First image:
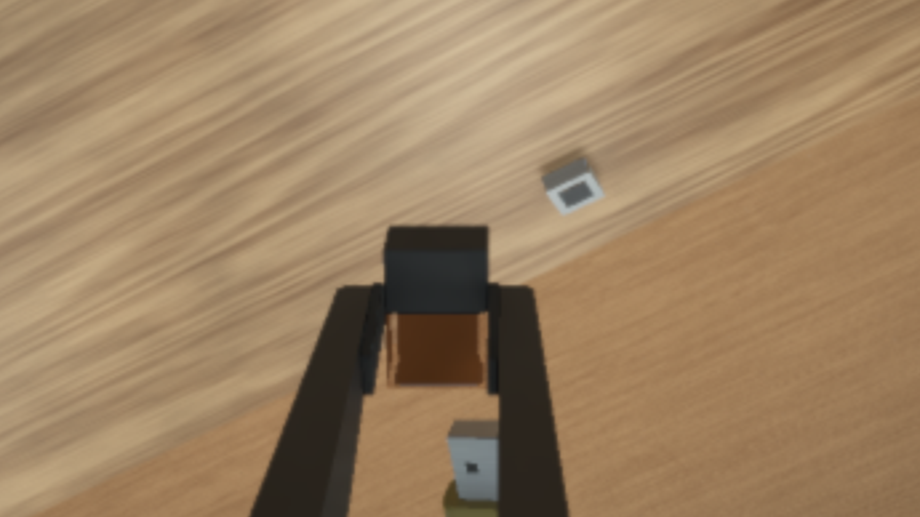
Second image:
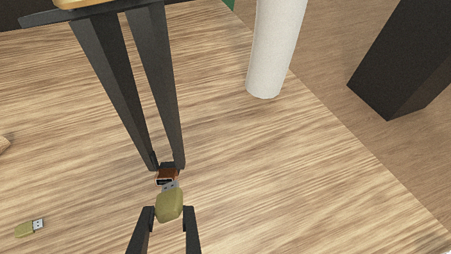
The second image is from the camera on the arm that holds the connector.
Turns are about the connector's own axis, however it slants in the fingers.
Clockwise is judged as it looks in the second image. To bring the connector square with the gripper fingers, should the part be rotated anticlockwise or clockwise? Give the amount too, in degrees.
Clockwise, 24.3 degrees
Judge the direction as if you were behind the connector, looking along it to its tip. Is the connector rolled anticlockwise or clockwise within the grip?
Anticlockwise
